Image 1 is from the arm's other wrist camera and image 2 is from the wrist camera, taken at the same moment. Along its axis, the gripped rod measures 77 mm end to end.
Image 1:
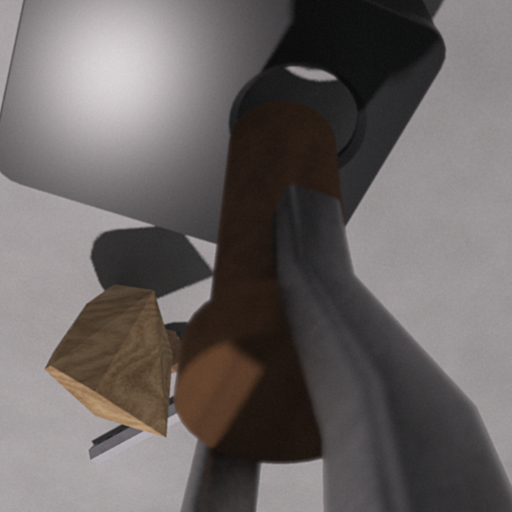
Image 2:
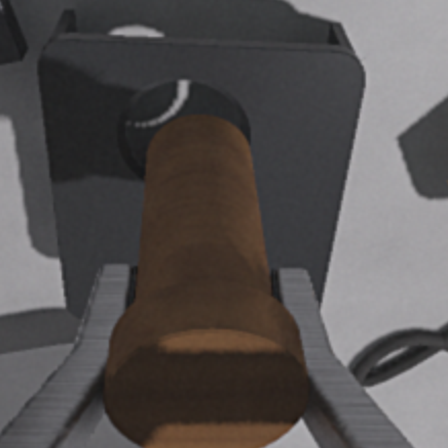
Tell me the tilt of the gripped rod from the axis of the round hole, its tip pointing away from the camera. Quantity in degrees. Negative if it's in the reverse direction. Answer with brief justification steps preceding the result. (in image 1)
If it were straight, the gripped rod would be seen about 32° from end-on
It's seen about 33° from end-on
Its rear end leans 33 - 32 = 1° further from the camera, so its tip points nearer to the camera
So: -1
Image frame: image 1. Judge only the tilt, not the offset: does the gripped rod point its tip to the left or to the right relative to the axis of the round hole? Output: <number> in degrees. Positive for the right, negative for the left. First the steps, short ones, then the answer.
Tip at (282, 143)
50 mm back along its center line: (281, 285)
If it were straight, that would be at (285, 282)
The difference has a component of 4.6 px to the left
At about 5.22 px/mm, that's 4.6 / 5.22 = 0.9 mm
Its rear end leans asin(0.9 / 50) = 1° that way, so its tip points to the right
So: +1
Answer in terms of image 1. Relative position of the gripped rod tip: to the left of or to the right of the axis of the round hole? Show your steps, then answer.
Tip at (282, 143), round hole at (297, 125)
Gap along the axis ≈ 4.3 mm
Pushed straight in, it lands at (282, 134)
Its miss has a component of 16.0 px to the left
Scale that way ≈ 3.94 px/mm
Offset = 16.0 / 3.94 = 4.1 mm
So: left
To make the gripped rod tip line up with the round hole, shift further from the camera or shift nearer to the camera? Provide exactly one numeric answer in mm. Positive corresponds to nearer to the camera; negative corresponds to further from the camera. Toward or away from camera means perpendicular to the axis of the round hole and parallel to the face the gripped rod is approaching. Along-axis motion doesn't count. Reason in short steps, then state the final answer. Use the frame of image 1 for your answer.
Image 1: tip at (282, 143), round hole at (297, 125)
Image 2: tip at (198, 156), round hole at (184, 138)
Let g be the gap along the axis, d the offset away from image 1's camera, and s the offset to the right in image 1
s ≈ -4.1 mm
In image 1 it looks 4.2 mm out along the axis: 0.51 g + 0.86 d + 0.02 s = 4.2
In image 2 it looks 4.3 mm out along the axis: 0.5 g - 0.39 d - 0.78 s = 4.3
Solving: g = 4.2 mm, d = 2.5 mm
So: +2.5
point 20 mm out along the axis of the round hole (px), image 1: (300, 170)
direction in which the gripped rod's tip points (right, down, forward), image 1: [-0.01, -0.61, 0.80]
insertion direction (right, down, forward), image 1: [-0.03, -0.59, 0.81]
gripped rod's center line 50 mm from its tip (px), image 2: (203, 289)
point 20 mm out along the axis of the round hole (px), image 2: (182, 180)
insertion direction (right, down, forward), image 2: [-0.03, -0.59, 0.80]
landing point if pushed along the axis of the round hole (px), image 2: (199, 147)
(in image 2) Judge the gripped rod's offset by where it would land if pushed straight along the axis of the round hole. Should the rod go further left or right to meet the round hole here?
left
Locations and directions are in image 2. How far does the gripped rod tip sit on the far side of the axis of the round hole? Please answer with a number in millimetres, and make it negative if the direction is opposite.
+2.6
